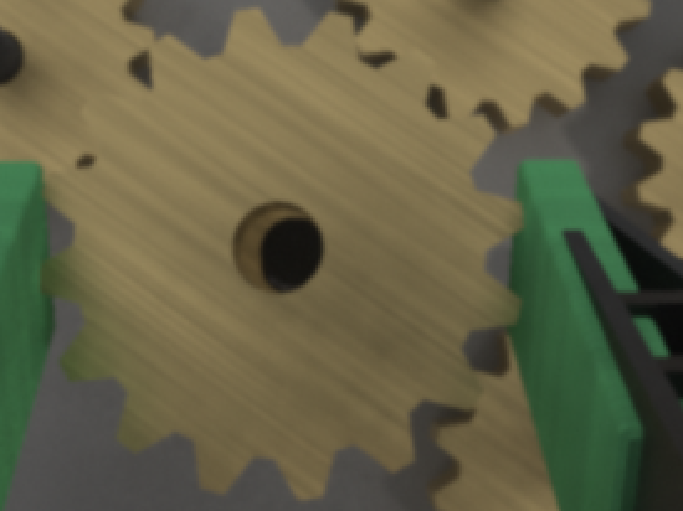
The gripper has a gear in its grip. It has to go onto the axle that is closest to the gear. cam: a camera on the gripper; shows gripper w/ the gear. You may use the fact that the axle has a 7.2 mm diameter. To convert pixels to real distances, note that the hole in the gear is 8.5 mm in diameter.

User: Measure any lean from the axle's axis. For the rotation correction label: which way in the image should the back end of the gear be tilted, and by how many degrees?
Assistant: Right, 2.9°
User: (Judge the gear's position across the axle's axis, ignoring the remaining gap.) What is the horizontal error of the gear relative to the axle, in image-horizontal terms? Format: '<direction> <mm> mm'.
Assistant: left 1.2 mm
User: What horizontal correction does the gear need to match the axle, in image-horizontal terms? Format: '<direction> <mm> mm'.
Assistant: right 1.2 mm
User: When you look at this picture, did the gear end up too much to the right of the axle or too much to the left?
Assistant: left
